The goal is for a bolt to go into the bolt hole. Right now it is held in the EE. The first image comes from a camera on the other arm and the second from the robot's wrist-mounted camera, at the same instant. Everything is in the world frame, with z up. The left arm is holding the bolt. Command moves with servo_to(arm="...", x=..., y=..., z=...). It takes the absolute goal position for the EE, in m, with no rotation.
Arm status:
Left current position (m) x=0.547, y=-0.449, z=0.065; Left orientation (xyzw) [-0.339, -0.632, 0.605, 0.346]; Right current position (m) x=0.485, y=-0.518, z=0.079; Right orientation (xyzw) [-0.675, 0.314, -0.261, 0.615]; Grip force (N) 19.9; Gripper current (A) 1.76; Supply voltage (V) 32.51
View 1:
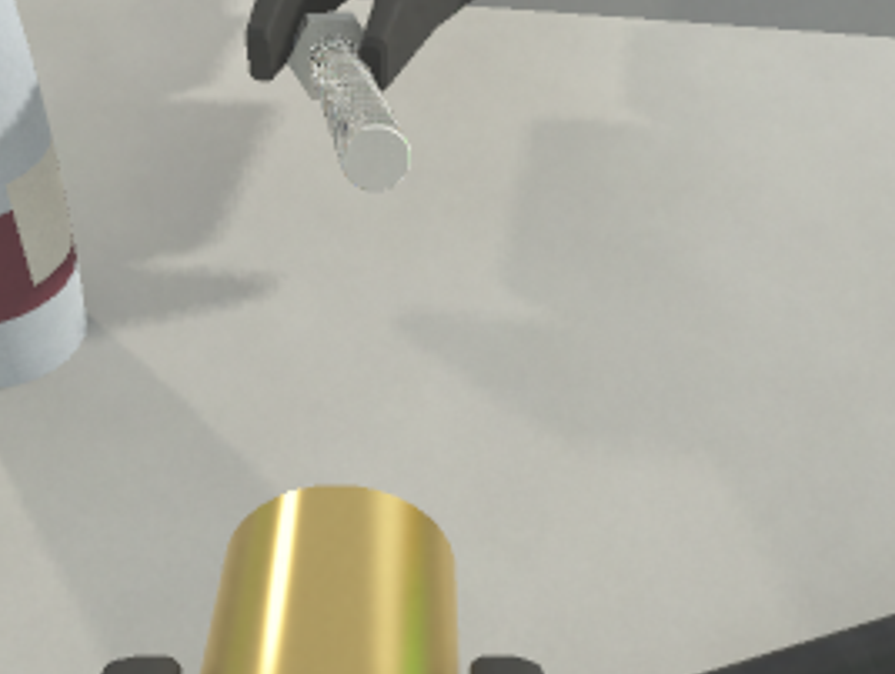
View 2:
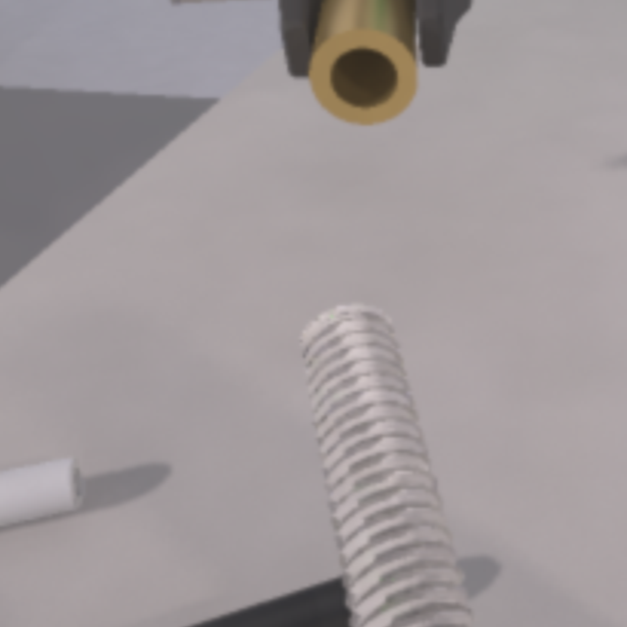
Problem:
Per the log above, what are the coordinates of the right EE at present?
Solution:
x=0.485, y=-0.518, z=0.079
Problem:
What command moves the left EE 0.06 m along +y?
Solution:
servo_to(arm="left", x=0.547, y=-0.389, z=0.065)
